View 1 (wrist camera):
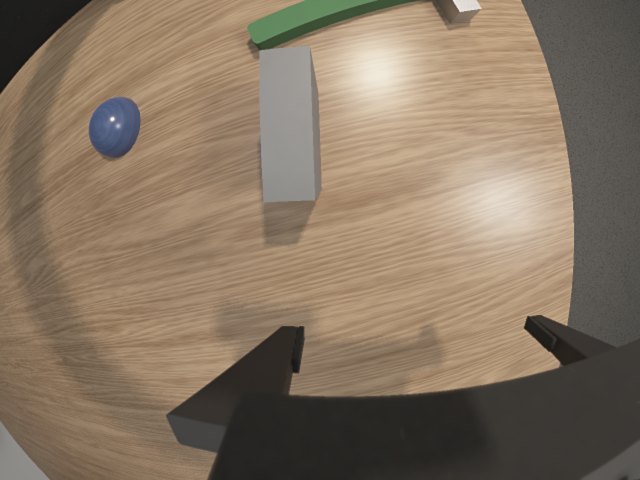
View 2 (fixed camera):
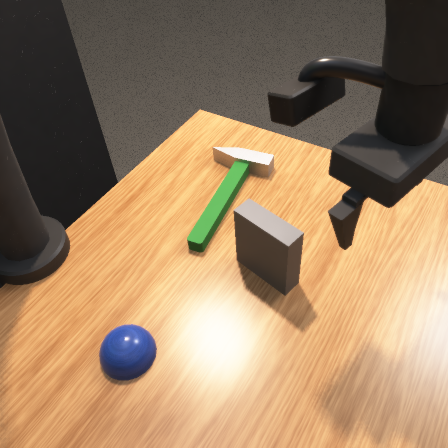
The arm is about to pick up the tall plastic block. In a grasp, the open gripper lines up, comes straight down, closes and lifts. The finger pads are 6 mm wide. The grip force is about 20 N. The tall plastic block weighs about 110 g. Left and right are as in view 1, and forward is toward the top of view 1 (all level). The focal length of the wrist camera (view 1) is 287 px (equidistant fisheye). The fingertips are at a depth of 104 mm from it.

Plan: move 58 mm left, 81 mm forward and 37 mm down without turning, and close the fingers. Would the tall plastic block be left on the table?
No

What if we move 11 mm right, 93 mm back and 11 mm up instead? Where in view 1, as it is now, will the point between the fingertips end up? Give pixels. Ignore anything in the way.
(417, 473)

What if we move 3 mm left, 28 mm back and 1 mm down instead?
(411, 383)

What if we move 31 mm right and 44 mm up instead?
(552, 389)

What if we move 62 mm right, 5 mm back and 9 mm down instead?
(531, 318)
